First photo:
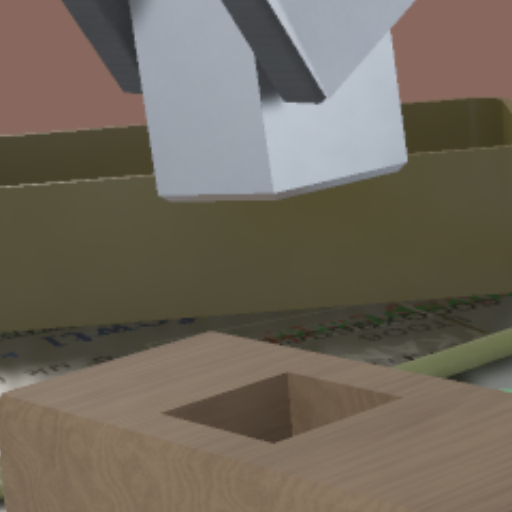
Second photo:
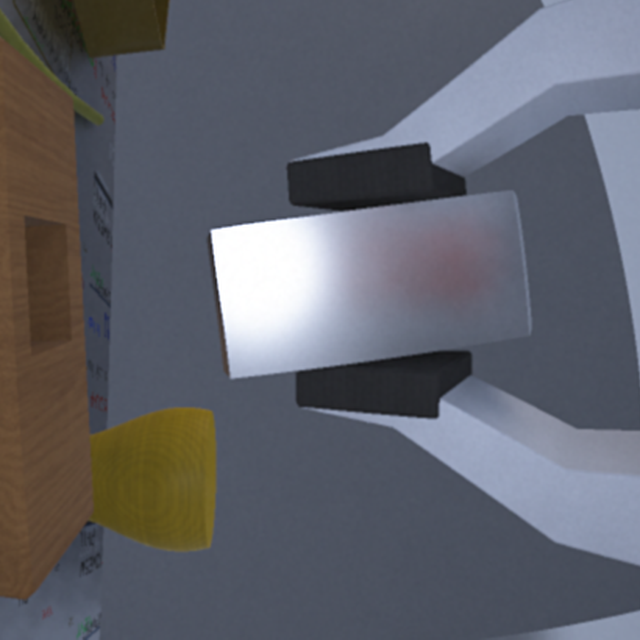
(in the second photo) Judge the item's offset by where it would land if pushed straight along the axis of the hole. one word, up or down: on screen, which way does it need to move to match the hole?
up
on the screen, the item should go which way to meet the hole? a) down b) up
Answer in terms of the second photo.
b
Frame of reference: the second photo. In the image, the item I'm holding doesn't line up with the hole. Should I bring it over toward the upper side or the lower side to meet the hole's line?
upper
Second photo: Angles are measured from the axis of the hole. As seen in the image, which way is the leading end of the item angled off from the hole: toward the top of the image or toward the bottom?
bottom
